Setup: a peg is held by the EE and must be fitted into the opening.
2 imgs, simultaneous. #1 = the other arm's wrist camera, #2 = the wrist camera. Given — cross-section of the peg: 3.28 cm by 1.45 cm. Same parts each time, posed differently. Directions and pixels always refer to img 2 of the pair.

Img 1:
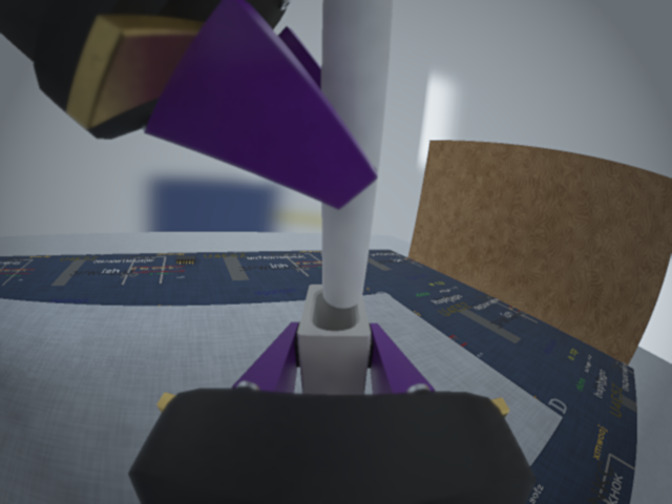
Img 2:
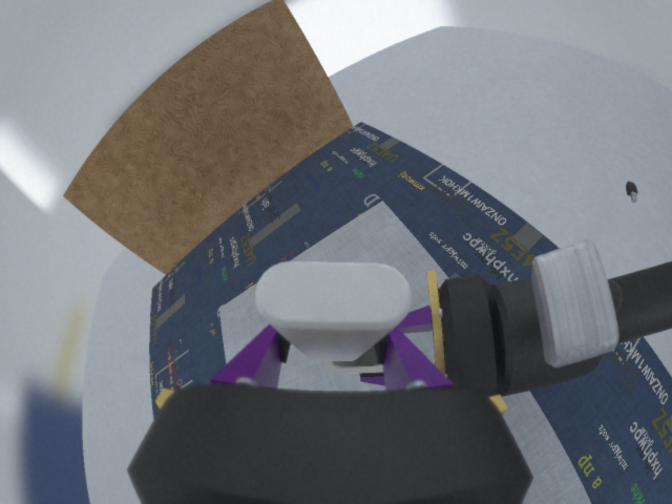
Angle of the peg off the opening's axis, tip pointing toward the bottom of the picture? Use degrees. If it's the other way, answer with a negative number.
6
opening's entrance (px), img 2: [356, 353]
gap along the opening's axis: 7 mm

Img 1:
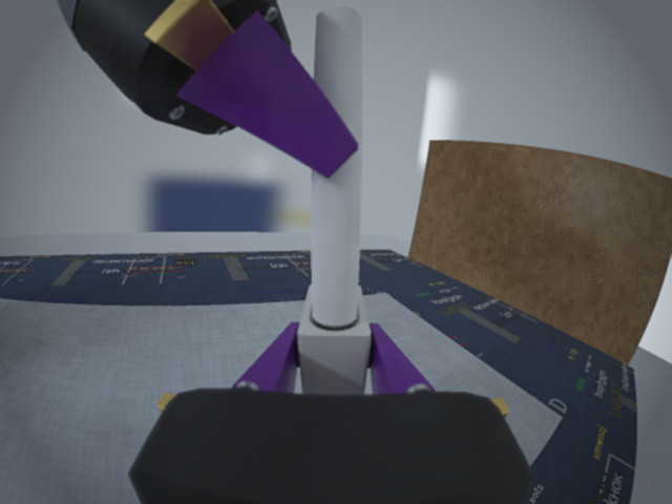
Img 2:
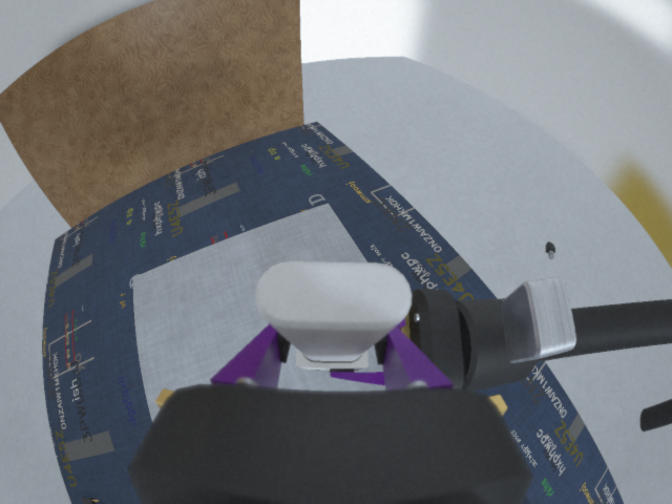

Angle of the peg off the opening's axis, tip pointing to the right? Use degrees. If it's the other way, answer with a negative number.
0
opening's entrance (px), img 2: [332, 348]
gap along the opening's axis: 0 mm

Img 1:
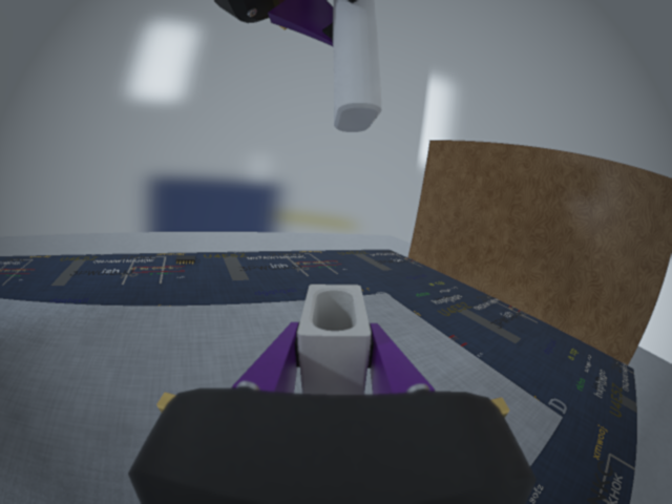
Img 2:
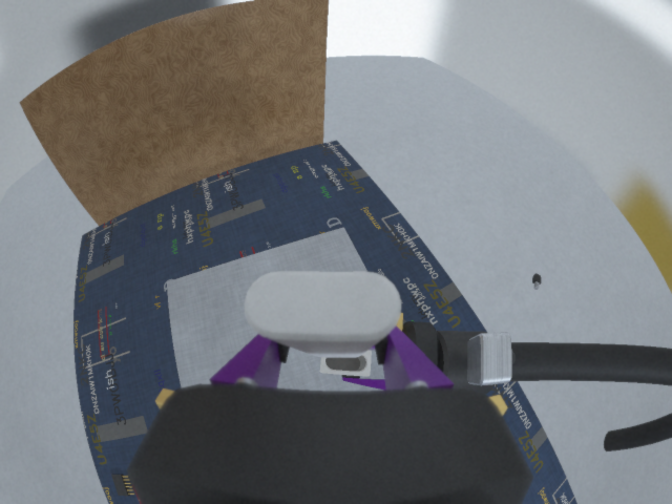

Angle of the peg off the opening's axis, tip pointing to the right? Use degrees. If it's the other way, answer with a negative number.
4
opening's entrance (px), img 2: [346, 361]
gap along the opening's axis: 66 mm

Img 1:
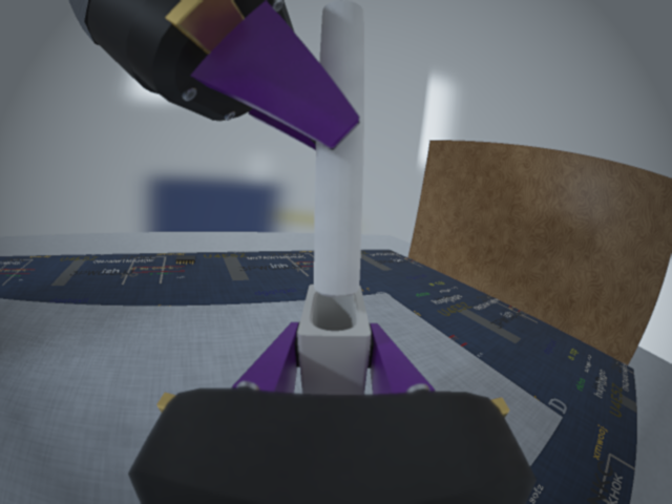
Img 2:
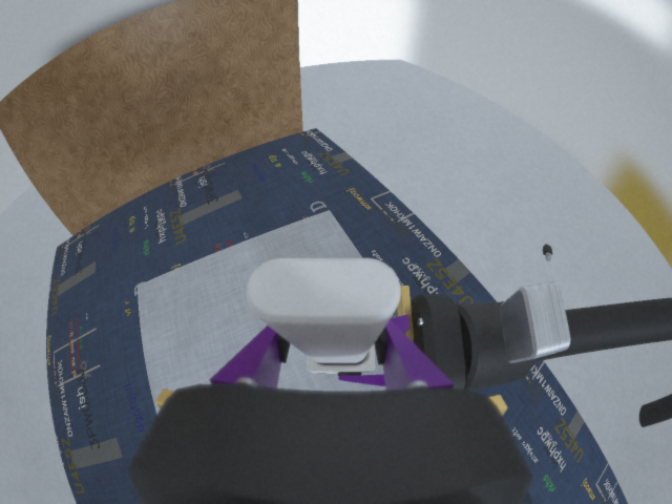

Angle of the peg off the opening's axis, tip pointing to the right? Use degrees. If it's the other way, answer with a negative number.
3
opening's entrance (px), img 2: [340, 353]
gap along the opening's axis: 8 mm

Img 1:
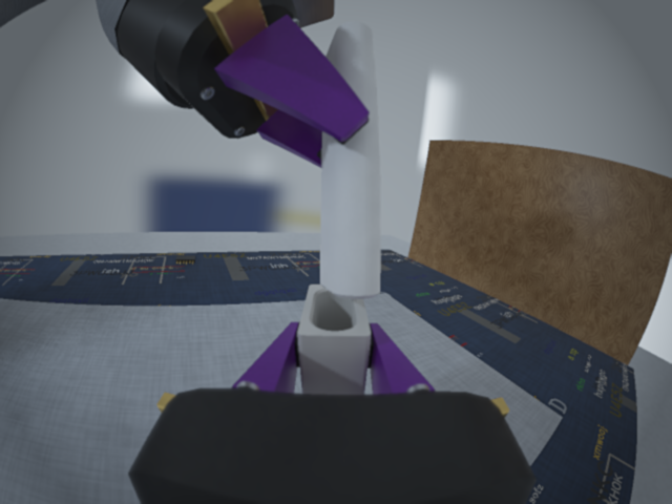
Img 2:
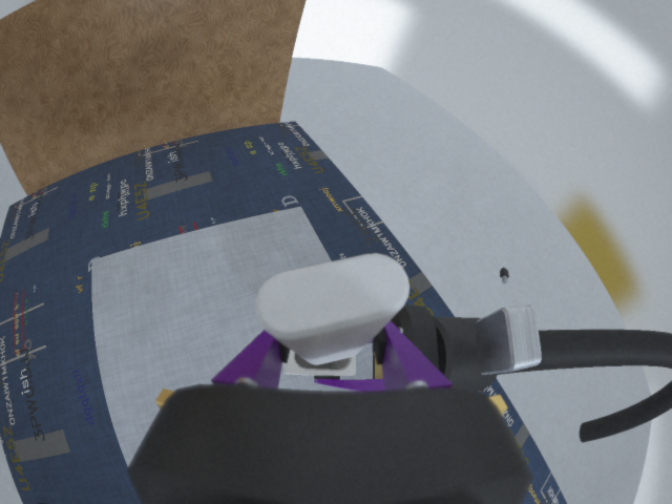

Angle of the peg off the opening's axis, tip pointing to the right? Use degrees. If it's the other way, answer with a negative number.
14
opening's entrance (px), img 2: [322, 356]
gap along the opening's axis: 8 mm

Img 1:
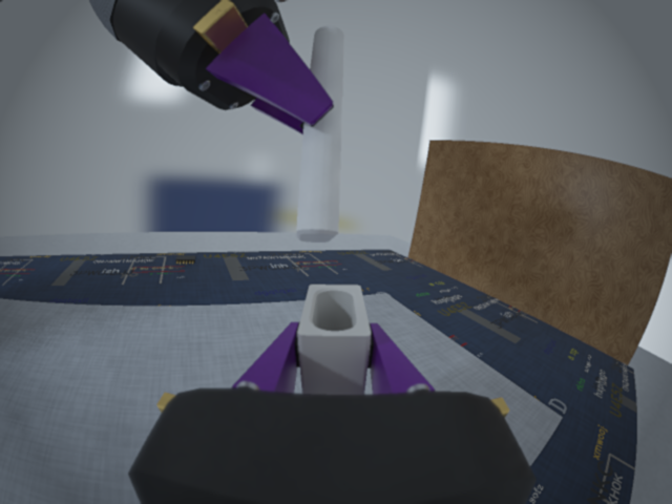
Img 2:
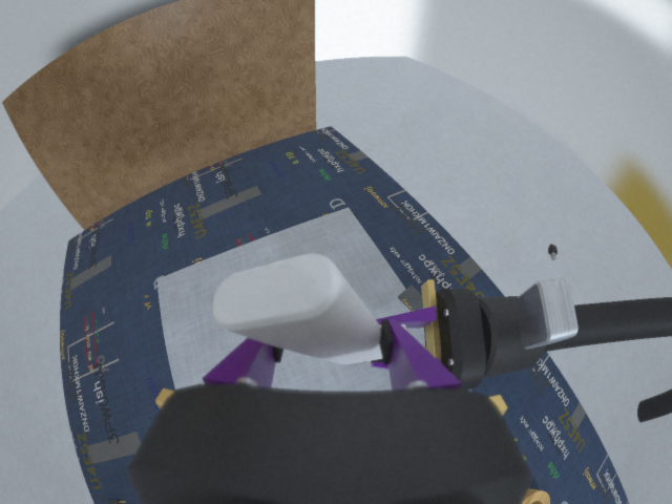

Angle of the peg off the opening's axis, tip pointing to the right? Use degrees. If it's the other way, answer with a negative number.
18
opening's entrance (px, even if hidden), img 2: [376, 341]
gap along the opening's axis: 22 mm
